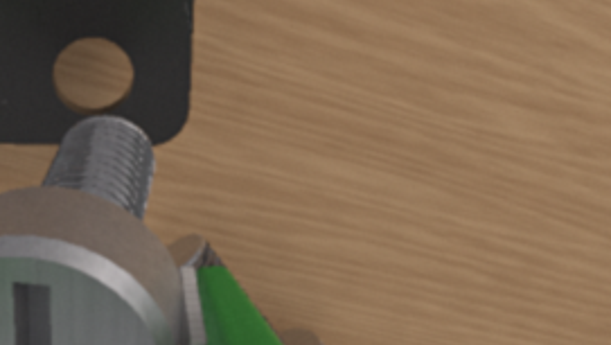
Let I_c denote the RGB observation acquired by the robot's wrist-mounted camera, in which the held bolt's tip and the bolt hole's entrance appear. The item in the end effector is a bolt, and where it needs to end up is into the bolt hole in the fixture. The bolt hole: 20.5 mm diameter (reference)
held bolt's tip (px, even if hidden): (107, 159)
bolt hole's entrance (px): (92, 77)
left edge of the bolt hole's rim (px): (52, 76)
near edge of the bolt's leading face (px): (107, 117)
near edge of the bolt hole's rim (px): (93, 38)
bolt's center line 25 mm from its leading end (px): (87, 216)
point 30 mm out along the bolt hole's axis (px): (91, 111)
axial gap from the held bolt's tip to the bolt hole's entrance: 53 mm
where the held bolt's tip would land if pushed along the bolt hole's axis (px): (106, 87)
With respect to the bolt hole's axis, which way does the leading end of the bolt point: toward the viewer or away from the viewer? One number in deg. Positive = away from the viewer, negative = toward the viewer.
-4
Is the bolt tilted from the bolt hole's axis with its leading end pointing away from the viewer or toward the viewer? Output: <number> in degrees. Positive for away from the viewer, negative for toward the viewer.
-4
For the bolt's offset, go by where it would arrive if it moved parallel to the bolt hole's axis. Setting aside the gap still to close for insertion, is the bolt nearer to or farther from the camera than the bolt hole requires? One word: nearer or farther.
farther
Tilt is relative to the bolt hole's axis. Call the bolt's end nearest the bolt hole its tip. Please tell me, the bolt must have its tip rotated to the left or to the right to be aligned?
To the left.
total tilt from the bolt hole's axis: 9°
